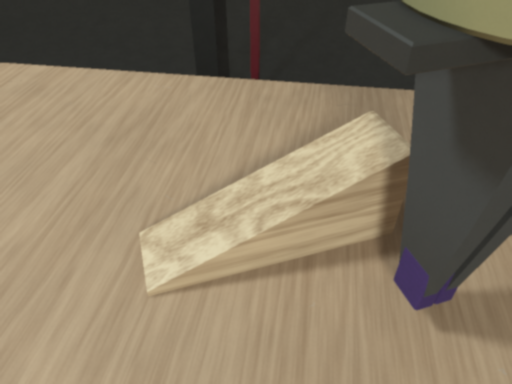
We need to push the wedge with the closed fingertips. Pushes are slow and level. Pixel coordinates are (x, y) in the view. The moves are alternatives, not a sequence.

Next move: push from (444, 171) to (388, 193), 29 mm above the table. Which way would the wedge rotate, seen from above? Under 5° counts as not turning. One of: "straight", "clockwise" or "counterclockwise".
clockwise

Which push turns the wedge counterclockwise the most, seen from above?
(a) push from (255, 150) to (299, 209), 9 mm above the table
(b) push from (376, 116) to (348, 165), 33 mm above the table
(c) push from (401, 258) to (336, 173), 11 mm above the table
(c)

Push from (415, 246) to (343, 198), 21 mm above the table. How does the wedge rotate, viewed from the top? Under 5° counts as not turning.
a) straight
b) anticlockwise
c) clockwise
b

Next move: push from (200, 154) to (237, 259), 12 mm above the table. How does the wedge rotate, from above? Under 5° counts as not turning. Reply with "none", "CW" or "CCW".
CCW

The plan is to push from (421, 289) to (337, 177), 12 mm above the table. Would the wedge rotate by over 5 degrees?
Yes

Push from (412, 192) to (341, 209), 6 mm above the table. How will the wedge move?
It slides along with almost no turn.

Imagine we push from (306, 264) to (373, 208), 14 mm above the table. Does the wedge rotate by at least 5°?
Yes

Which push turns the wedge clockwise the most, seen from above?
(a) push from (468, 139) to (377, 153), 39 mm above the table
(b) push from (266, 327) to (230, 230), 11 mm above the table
(b)
